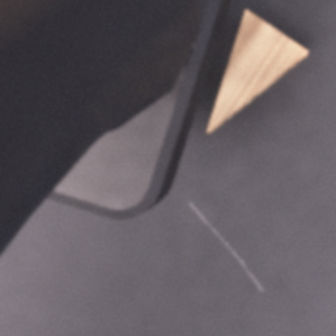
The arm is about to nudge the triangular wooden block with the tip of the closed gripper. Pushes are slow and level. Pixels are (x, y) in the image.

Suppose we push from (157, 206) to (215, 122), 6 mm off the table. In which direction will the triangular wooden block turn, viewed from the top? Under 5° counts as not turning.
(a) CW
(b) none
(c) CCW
b
